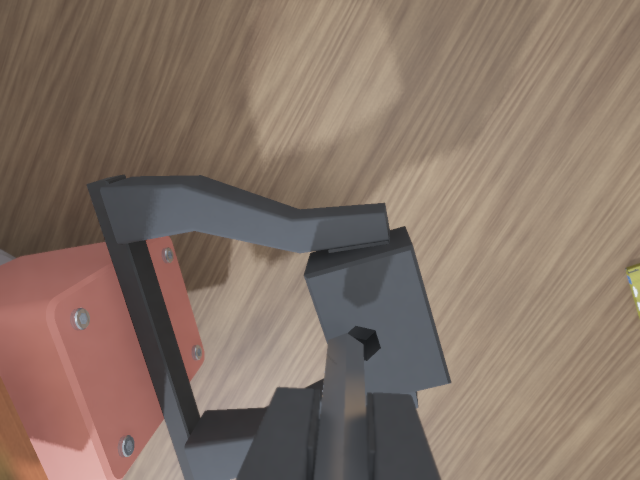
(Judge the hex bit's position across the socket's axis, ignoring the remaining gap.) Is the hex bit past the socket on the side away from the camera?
No

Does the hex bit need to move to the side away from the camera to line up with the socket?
Yes

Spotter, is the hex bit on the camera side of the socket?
Yes

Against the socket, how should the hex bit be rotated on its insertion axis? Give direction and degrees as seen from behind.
Anticlockwise 23°

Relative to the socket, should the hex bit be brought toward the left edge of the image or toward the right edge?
It should be brought toward the right edge.
